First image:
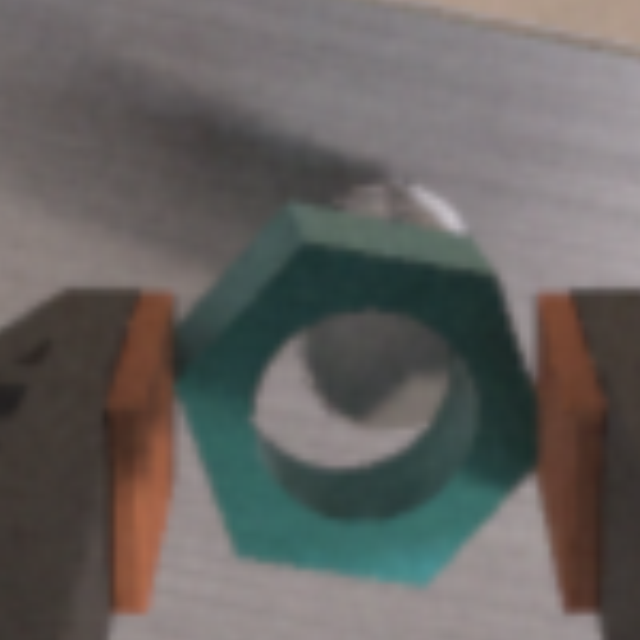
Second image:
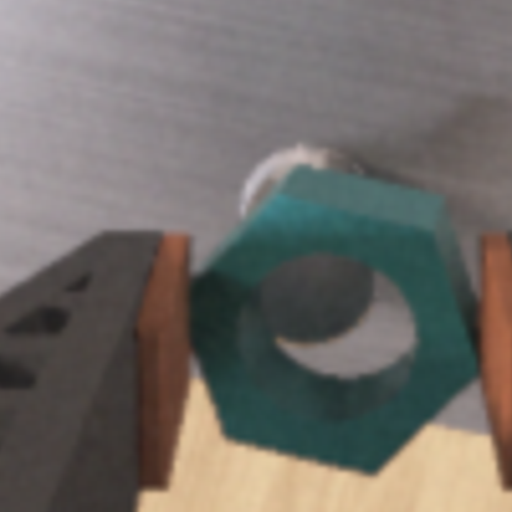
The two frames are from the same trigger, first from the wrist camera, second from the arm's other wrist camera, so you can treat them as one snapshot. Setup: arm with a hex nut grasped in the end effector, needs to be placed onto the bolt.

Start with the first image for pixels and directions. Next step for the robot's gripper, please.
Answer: Swing the hex nut's rear end 7° to the left, pivoting on its leading end. Move the hex nut 2.9 mm to the right. Then push it straight on.
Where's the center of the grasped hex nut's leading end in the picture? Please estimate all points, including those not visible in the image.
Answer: (344, 368)
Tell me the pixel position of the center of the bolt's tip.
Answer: (392, 348)
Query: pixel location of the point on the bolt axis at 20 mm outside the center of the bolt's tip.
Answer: (397, 449)
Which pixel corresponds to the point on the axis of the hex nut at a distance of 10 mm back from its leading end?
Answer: (365, 417)
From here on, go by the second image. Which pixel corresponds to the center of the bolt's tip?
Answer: (305, 279)
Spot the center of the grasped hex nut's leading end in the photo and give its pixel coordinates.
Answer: (343, 297)
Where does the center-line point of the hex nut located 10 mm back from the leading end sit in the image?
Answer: (327, 338)
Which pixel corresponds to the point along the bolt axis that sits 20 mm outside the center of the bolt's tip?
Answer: (301, 360)
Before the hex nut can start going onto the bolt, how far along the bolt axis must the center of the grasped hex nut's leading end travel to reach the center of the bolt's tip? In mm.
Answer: 4.6 mm
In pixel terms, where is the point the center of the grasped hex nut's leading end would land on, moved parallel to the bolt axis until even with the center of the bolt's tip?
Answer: (343, 280)
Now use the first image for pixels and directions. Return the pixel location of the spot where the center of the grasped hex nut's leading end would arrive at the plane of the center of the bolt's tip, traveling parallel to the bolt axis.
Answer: (345, 347)
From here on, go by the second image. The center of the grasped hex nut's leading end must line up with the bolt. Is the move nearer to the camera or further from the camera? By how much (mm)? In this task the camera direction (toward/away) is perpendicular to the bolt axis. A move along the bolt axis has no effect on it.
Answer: 0.0 mm
